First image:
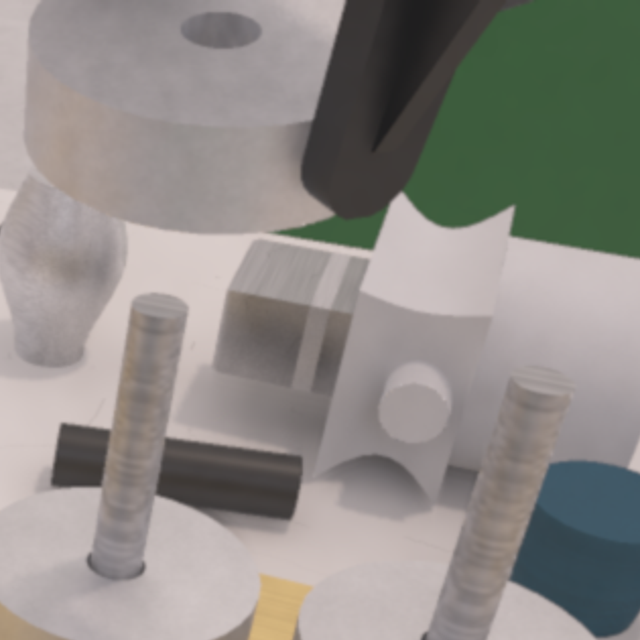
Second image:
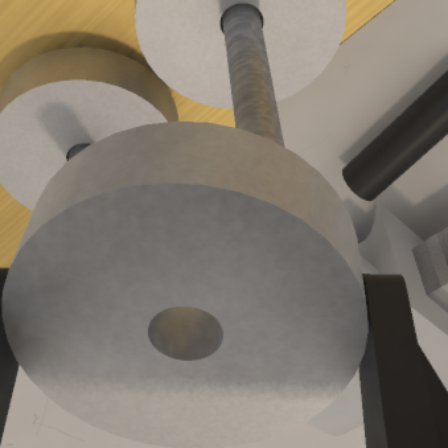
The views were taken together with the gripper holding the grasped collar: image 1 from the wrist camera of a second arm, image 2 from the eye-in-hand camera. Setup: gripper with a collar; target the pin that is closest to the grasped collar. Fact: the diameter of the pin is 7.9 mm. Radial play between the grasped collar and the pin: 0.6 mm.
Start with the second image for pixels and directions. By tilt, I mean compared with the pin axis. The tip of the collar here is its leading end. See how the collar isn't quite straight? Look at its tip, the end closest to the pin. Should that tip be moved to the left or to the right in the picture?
Left

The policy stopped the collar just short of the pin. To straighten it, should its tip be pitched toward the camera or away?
Its tip should be pitched toward the camera.

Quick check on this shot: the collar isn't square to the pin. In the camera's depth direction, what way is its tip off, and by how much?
Away from the camera, 8°

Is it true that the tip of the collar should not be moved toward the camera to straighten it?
No

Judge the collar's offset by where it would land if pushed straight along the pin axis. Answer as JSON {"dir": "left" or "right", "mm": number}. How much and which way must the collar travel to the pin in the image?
{"dir": "right", "mm": 11.9}

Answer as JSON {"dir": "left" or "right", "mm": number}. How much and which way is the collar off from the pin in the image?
{"dir": "left", "mm": 11.9}

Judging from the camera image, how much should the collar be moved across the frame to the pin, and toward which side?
11.9 mm toward the right

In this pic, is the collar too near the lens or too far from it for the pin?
Too near

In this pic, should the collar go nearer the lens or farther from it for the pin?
Farther

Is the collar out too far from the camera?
No
